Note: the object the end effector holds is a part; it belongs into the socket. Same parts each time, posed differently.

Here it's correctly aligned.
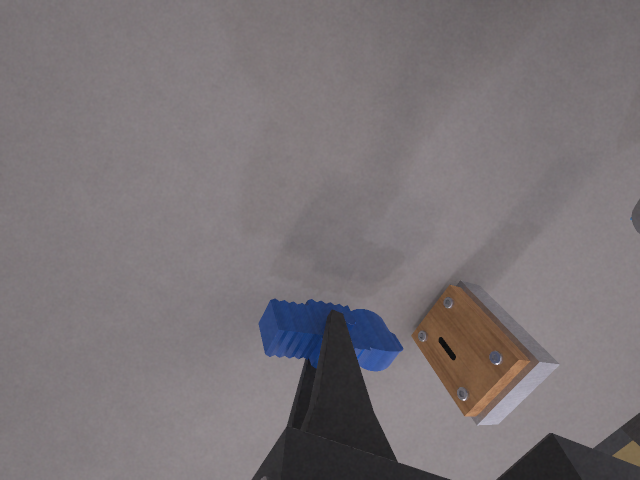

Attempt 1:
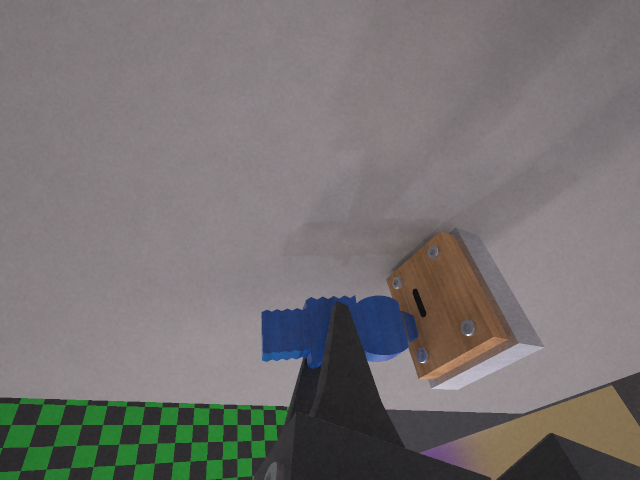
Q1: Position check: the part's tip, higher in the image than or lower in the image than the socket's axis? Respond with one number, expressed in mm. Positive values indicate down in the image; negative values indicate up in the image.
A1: 8.1
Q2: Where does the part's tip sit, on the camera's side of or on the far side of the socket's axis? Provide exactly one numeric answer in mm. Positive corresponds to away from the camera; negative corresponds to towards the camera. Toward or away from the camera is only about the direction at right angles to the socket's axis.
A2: -0.3
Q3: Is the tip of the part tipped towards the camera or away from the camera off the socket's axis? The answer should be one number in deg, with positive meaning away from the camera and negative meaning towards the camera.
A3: -19
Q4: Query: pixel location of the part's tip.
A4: [415, 325]
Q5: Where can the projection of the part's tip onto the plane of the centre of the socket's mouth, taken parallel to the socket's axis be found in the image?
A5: [416, 326]

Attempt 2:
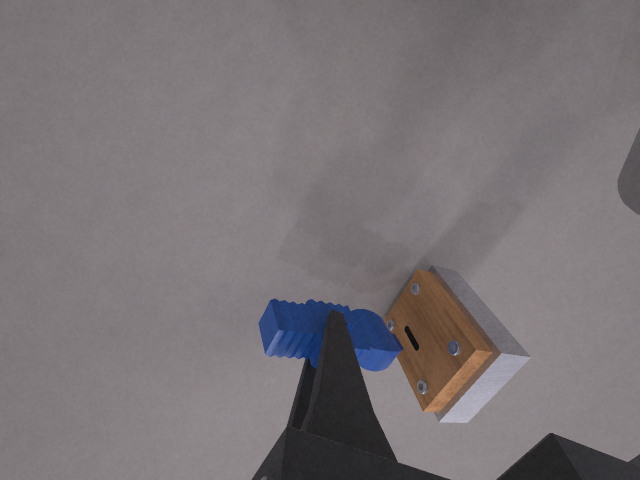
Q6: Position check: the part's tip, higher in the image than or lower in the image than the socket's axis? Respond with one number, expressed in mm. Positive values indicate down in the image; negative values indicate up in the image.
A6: 2.3
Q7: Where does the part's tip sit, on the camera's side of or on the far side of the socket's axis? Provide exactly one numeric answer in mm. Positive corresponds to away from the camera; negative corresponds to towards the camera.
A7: 1.3
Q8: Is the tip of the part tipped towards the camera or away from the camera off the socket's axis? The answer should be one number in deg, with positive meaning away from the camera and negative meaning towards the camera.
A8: 6
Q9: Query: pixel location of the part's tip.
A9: [397, 342]
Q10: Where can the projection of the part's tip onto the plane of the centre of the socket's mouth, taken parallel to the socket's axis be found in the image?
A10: [408, 343]

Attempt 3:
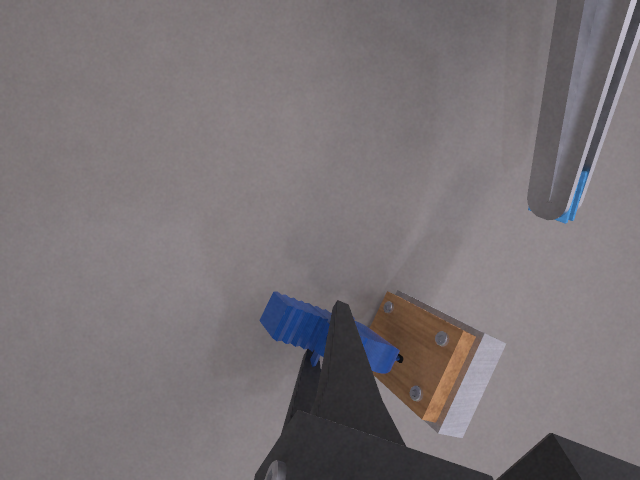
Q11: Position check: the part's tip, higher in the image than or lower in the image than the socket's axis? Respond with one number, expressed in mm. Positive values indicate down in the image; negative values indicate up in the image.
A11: 0.2
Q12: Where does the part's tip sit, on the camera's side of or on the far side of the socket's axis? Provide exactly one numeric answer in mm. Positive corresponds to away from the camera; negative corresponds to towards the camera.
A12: -0.1
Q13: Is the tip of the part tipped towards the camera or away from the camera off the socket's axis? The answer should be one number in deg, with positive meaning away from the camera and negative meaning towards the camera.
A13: 0
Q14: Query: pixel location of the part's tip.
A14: [392, 354]
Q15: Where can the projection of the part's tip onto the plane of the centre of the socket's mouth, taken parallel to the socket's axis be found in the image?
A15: [393, 354]

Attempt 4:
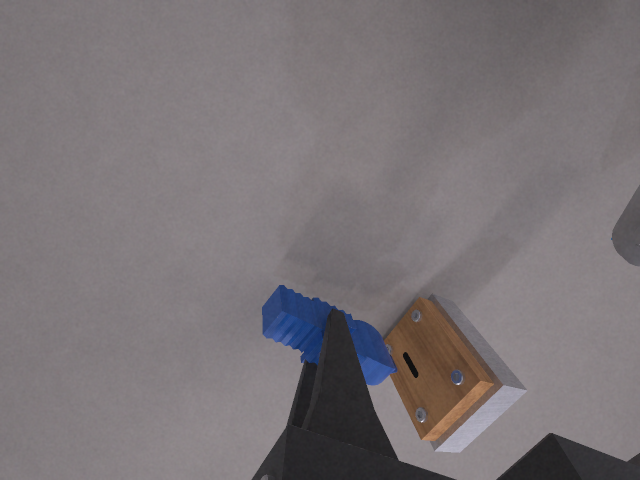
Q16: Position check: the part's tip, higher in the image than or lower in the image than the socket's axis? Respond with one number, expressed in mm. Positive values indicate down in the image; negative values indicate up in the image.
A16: 1.0
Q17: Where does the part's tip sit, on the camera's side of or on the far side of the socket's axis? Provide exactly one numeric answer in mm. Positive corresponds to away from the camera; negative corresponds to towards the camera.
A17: -1.0
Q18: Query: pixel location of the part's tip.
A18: [393, 363]
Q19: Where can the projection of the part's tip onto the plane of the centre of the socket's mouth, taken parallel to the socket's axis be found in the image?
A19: [412, 367]

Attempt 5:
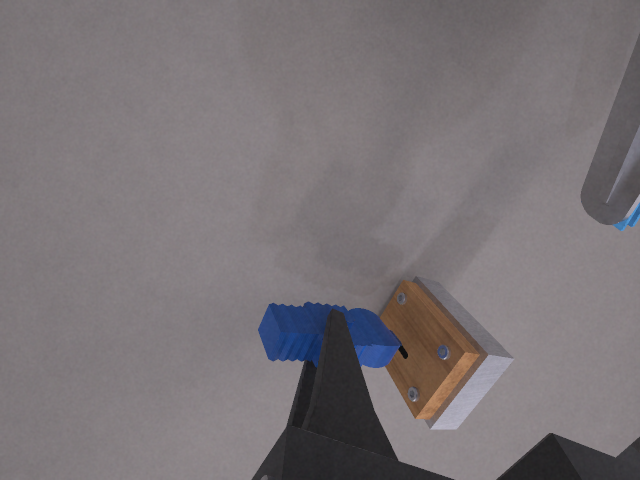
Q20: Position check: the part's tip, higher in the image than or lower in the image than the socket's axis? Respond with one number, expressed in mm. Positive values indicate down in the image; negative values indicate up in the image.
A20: -2.9
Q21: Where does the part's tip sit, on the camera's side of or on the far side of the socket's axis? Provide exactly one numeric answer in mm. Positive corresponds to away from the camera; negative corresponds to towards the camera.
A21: -1.8
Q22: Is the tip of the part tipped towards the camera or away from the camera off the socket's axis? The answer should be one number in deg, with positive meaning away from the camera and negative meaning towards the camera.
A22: 4
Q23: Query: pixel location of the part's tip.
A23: [395, 338]
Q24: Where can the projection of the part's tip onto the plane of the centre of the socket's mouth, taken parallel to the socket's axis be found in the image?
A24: [403, 339]

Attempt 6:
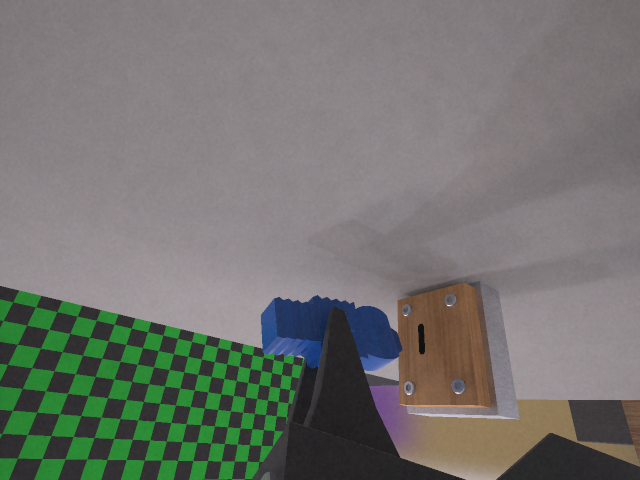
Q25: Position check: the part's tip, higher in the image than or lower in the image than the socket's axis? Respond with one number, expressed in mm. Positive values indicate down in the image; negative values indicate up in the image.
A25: 3.4
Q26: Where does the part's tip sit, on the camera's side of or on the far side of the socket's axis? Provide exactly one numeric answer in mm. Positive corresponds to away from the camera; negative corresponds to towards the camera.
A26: 4.2
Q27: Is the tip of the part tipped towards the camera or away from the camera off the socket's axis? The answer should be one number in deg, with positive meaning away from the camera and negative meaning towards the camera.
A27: -4
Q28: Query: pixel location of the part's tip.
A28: [398, 341]
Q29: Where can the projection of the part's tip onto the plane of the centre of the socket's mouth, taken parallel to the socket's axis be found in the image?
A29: [410, 344]

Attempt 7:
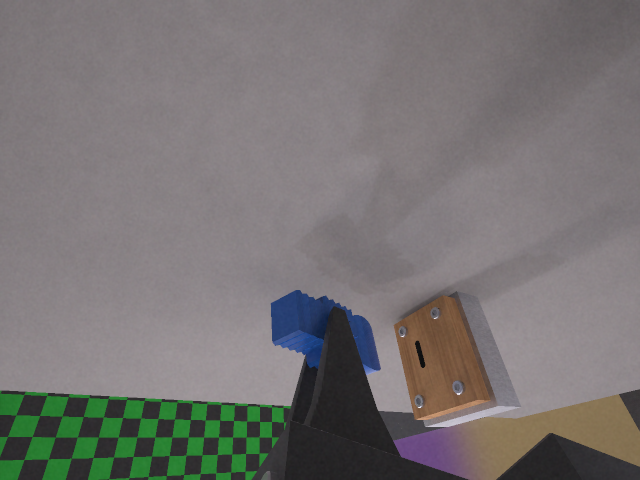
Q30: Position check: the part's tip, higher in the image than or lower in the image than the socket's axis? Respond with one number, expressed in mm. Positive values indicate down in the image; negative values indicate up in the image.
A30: 2.3
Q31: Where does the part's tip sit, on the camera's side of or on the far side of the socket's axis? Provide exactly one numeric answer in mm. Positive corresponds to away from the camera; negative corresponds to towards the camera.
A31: 2.5
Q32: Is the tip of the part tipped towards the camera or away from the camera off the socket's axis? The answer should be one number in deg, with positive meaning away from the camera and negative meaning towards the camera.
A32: 19
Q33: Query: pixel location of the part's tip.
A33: [375, 354]
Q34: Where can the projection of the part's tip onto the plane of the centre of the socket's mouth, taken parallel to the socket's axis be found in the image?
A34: [415, 359]
